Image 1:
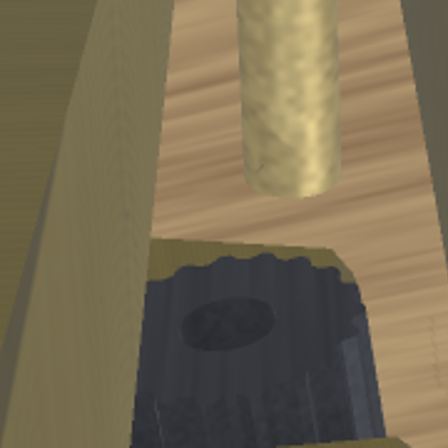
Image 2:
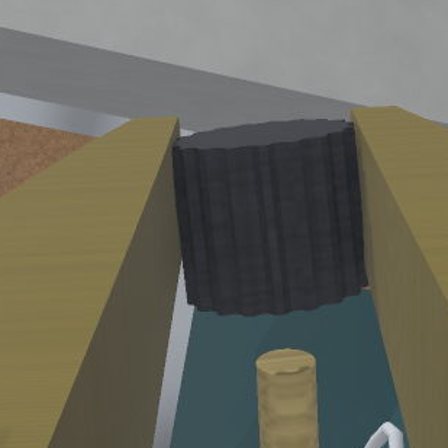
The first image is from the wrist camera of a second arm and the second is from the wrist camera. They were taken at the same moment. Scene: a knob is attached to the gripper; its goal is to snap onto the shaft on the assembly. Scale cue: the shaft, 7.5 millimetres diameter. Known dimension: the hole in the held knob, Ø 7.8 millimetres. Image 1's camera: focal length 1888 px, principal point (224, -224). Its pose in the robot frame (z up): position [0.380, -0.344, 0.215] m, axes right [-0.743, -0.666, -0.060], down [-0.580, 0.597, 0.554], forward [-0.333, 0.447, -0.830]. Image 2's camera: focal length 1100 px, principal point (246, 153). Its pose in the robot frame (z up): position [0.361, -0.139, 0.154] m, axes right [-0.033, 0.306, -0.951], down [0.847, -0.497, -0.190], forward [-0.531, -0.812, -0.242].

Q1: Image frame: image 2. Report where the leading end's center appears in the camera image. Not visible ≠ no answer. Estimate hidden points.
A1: (277, 288)
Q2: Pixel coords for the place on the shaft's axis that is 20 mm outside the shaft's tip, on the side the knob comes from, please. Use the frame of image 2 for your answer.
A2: (279, 210)
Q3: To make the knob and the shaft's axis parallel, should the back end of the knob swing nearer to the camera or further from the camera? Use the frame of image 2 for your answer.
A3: nearer
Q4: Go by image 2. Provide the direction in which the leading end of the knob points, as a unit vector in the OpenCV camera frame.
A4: [0.11, 0.98, 0.14]
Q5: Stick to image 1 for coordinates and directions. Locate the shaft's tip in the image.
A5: (292, 173)
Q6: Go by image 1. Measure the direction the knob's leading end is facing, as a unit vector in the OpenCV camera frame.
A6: [-0.16, -0.96, -0.24]
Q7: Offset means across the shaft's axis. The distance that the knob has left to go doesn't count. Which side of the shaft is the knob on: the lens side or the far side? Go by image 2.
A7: the lens side
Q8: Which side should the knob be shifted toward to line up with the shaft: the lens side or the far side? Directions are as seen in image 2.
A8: the far side
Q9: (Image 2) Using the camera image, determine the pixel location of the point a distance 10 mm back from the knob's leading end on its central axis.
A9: (268, 206)
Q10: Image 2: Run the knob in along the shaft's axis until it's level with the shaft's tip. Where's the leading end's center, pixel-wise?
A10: (281, 382)
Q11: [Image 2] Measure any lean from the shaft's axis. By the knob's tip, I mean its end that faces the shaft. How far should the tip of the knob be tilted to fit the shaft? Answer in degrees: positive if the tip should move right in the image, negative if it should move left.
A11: -3°
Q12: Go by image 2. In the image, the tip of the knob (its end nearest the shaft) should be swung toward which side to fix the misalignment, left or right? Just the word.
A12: left
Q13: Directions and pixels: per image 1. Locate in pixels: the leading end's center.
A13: (227, 323)
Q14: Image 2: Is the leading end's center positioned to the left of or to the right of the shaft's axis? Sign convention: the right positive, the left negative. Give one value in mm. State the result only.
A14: -0.6
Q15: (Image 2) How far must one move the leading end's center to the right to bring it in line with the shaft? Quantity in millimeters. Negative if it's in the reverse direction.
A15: 0.6
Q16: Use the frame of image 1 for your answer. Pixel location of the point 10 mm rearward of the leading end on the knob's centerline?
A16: (247, 435)
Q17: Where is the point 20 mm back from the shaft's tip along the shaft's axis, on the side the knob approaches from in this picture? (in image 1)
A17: (301, 397)
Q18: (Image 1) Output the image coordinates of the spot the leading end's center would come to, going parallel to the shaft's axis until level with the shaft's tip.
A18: (220, 185)
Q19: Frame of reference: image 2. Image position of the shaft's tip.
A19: (285, 361)
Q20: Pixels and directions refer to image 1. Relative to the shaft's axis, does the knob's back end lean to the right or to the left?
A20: right
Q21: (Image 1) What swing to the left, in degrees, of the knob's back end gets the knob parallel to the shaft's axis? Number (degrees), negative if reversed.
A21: 7
